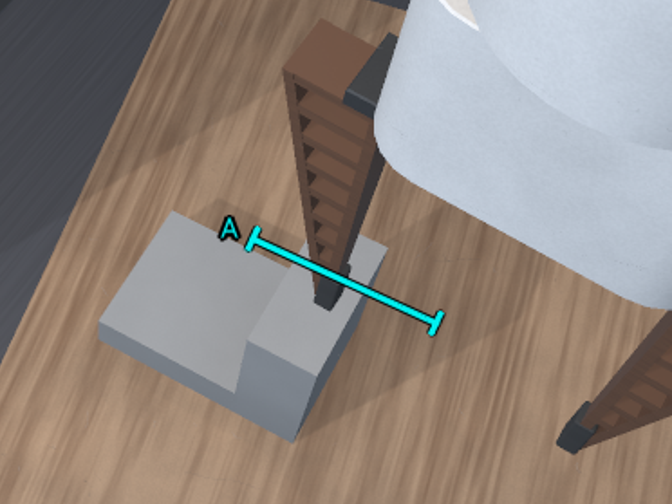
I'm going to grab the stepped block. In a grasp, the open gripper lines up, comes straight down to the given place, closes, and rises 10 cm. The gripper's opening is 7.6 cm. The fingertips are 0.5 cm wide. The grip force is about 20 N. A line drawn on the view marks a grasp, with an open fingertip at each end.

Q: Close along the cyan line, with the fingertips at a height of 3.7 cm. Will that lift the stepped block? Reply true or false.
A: true
